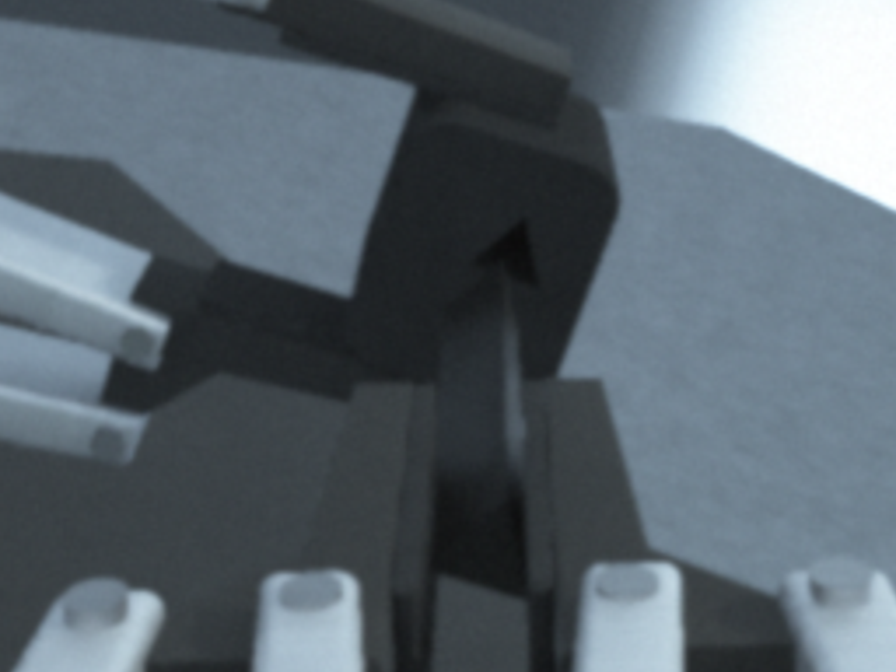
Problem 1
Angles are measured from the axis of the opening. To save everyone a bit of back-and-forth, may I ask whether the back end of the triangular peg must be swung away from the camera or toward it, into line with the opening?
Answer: Away
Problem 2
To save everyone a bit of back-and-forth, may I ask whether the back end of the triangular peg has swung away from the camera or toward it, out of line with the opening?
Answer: Toward
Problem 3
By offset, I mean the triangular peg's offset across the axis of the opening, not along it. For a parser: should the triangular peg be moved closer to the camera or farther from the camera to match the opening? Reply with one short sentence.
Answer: It should be moved closer to the camera.
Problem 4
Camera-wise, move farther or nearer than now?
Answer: Nearer
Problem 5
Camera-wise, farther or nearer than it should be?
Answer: Farther
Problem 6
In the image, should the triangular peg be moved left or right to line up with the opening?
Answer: Right
